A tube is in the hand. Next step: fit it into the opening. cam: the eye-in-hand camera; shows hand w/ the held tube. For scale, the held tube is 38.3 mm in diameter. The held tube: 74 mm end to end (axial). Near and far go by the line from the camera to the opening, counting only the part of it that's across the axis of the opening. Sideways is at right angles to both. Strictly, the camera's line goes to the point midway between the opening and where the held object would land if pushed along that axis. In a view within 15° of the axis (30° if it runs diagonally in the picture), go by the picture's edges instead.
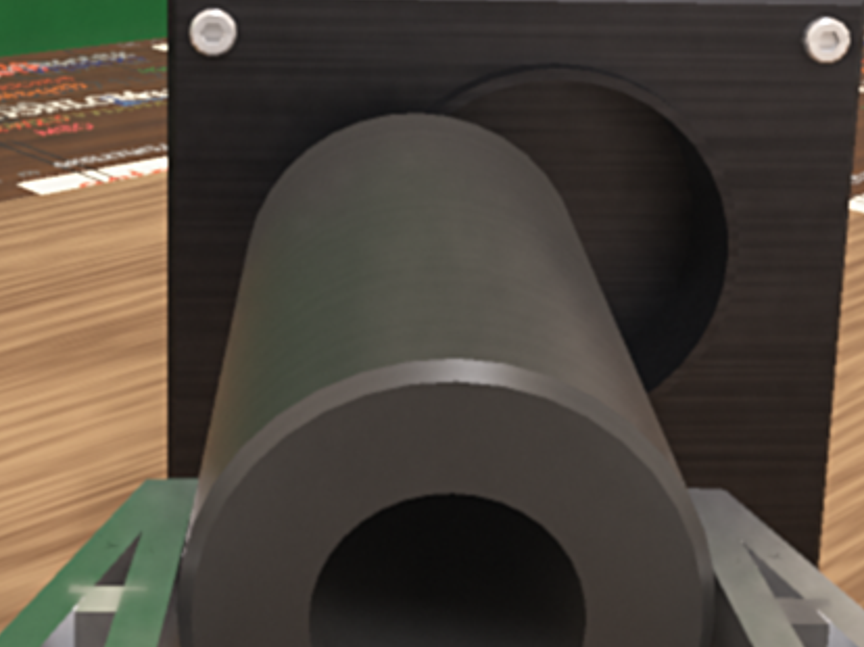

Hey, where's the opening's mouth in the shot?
(550, 257)

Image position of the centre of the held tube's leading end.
(413, 276)

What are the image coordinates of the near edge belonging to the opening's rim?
(480, 96)

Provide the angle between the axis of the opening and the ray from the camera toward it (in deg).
20

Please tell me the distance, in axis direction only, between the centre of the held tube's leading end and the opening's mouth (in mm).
9.9

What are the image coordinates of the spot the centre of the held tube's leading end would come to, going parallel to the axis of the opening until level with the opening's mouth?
(405, 250)

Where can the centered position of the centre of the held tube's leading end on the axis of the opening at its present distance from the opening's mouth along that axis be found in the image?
(566, 283)

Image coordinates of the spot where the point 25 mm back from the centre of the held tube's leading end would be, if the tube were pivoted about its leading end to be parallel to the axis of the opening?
(437, 355)

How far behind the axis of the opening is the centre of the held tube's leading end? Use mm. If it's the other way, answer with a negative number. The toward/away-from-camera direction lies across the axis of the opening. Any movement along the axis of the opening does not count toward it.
-8.3

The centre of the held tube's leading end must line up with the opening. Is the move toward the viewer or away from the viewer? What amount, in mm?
8.3 mm away

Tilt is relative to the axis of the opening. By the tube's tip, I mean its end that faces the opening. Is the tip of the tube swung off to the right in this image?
Yes.

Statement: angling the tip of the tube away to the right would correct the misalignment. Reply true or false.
false

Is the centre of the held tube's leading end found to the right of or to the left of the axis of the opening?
Left

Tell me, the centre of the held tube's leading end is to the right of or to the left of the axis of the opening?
Left

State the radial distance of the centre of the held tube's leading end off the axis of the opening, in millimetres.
17.8
